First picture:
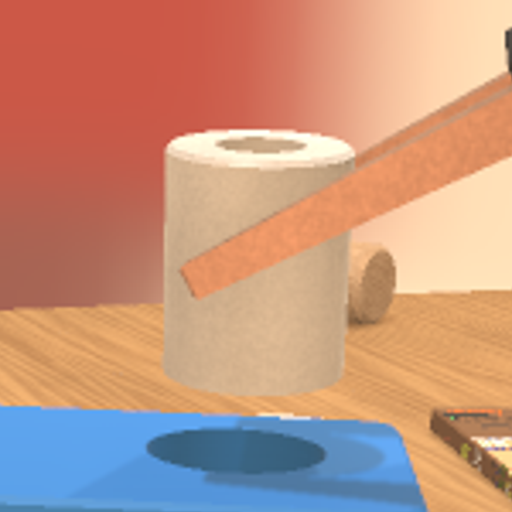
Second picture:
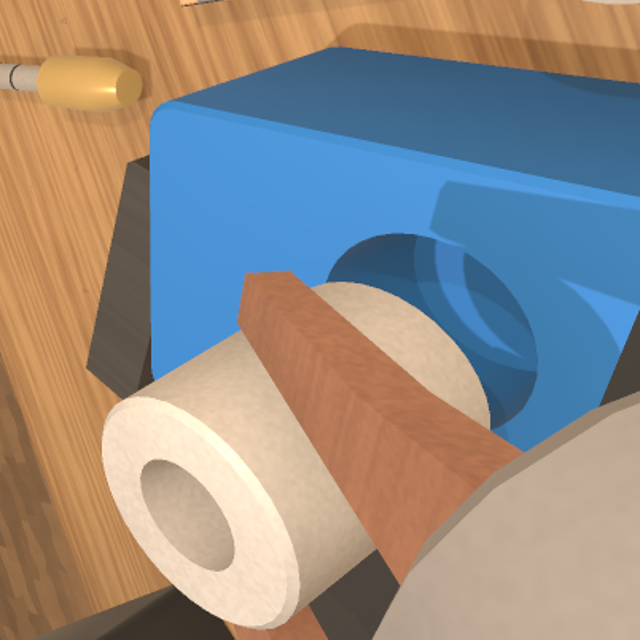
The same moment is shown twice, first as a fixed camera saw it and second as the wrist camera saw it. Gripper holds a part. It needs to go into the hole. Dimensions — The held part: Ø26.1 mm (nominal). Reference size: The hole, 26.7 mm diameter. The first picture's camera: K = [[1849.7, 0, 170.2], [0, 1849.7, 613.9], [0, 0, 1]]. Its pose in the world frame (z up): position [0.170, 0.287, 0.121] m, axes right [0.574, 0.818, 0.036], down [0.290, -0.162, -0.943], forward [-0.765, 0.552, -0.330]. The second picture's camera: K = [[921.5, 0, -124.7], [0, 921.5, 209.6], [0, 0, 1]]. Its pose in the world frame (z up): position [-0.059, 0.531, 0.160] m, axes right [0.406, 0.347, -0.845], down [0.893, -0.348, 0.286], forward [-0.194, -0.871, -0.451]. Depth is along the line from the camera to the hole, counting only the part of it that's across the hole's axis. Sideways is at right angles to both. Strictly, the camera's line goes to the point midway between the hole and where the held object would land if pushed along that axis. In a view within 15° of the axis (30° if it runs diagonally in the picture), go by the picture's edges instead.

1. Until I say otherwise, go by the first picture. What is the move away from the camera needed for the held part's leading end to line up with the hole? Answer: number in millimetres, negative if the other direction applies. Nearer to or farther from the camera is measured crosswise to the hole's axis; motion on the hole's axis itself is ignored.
1.0

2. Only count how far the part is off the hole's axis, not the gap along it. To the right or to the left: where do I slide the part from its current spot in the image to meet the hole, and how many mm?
To the left, 1.9 mm

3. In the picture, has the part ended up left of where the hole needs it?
No

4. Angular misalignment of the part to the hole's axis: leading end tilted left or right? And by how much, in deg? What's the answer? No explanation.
1° right

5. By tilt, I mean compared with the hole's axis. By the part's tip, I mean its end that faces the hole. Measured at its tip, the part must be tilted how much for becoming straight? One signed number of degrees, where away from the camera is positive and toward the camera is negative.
-5°

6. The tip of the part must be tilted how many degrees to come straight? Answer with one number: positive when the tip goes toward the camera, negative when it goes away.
+5°

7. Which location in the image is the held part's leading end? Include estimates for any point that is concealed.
(253, 369)

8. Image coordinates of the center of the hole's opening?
(236, 450)

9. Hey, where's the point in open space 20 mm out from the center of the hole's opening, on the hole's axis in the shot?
(242, 314)

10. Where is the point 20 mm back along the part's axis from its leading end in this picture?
(257, 231)

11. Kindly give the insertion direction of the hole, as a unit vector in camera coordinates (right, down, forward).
[-0.04, 0.94, 0.33]

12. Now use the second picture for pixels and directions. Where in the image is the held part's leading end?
(374, 383)

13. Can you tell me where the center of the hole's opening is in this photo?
(419, 334)

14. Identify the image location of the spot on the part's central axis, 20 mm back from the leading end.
(261, 461)

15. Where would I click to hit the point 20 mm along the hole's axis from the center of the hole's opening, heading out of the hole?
(320, 394)

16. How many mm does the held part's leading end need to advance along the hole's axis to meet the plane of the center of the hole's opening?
12.3 mm

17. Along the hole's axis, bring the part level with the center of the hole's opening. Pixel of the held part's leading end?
(434, 346)

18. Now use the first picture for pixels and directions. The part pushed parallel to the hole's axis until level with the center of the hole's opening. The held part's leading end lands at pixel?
(248, 452)

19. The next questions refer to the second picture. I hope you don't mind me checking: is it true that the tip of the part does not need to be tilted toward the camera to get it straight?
Yes

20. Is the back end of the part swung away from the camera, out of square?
Yes
